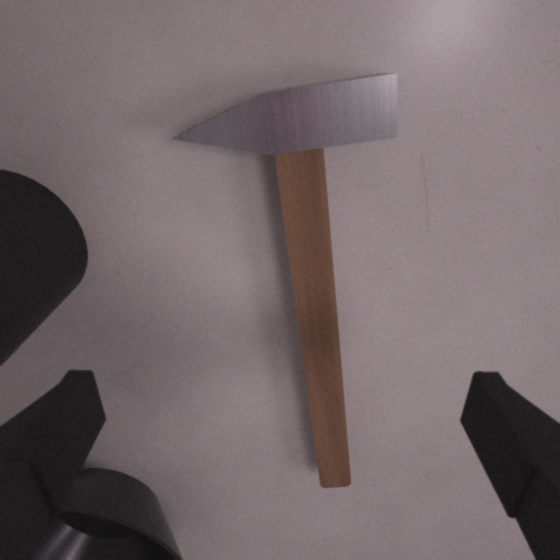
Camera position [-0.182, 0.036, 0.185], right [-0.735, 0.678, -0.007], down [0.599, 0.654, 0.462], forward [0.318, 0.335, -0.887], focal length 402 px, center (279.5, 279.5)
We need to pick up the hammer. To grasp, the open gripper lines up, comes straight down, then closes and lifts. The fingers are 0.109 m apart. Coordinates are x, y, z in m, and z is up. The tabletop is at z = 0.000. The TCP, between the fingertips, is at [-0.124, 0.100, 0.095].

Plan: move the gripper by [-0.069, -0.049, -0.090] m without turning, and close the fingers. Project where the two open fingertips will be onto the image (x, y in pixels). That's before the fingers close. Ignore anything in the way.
[191, 79] and [462, 79]

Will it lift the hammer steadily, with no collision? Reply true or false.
false

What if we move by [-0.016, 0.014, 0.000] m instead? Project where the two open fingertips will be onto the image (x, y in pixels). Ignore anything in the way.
[170, 394] and [536, 396]

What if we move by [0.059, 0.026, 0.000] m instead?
[64, 515] and [360, 517]

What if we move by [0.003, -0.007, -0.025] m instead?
[108, 336] and [418, 337]
